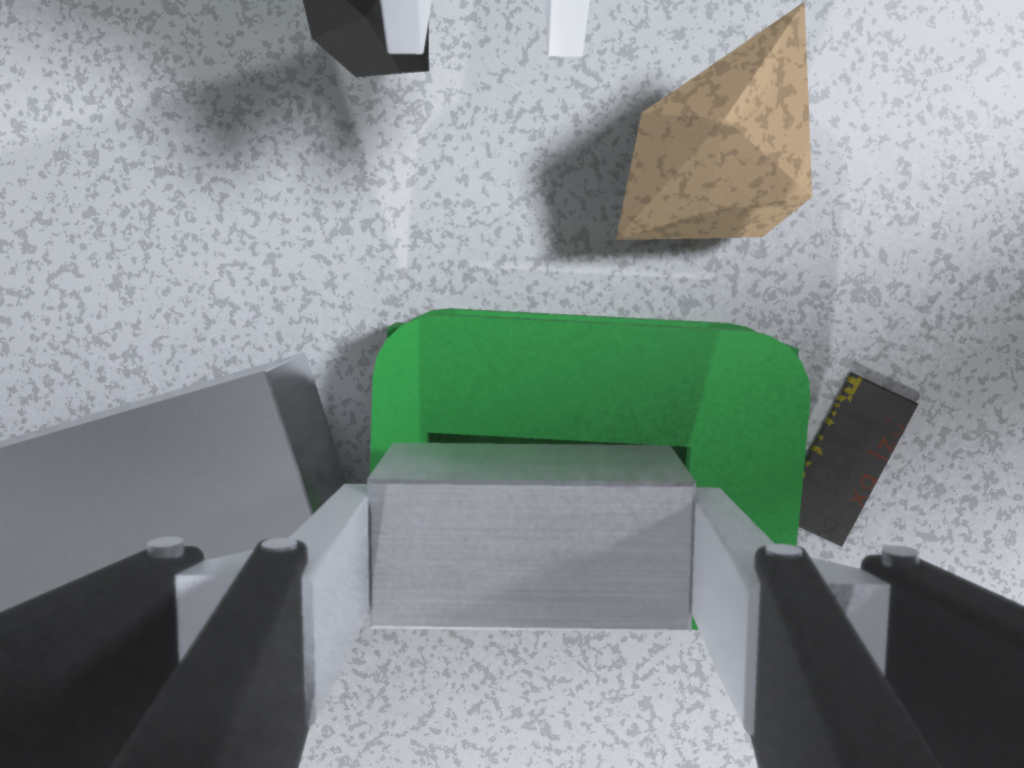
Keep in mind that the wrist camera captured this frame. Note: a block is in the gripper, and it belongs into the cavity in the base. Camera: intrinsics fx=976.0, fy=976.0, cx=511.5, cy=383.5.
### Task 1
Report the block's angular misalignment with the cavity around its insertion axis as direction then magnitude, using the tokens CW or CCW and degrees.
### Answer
CCW 3

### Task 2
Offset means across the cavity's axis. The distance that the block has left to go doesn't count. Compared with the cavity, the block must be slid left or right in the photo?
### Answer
Right

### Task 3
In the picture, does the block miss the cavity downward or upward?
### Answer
It misses upward in the picture.

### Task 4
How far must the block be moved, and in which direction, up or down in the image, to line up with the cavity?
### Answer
2.1 mm down
